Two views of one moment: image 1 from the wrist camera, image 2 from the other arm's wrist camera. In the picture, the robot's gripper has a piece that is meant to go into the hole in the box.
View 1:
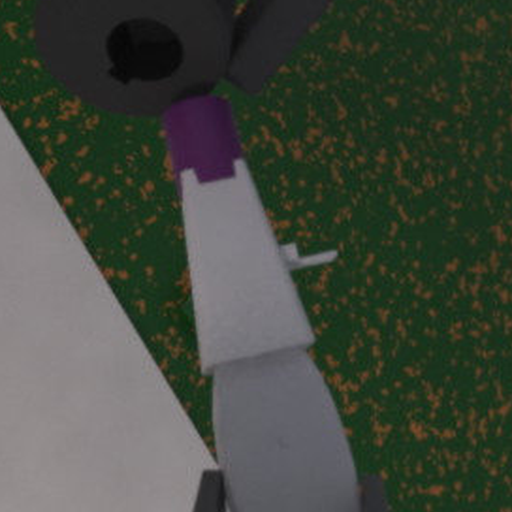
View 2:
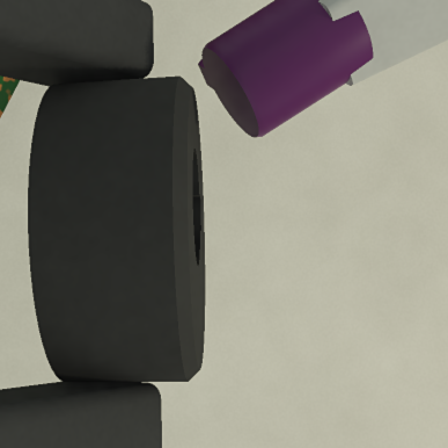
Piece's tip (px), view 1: (195, 110)
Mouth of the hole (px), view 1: (144, 50)
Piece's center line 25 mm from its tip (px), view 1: (229, 245)
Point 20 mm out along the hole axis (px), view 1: (124, 125)
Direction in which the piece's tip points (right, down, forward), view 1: [-0.23, -0.88, 0.42]
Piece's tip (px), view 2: (229, 93)
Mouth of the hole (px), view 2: (196, 207)
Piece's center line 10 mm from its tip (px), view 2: (301, 47)
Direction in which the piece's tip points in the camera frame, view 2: [-0.84, 0.54, 0.00]
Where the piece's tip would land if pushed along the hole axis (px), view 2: (194, 95)
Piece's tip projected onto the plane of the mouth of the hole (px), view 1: (198, 96)

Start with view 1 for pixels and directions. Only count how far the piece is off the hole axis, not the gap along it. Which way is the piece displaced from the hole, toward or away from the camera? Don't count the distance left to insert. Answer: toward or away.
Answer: away

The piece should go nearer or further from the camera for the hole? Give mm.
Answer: Nearer, 7.7 mm.

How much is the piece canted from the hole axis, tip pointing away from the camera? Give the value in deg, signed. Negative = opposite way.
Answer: -24

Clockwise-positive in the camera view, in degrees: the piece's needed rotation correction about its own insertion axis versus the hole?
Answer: 38°

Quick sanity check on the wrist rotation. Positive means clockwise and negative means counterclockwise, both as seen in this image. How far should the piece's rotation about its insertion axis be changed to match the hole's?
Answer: 38°

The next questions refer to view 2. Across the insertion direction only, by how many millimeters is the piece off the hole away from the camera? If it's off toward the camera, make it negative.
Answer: +3.6 mm

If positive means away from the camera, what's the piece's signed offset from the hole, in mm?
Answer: +3.6 mm
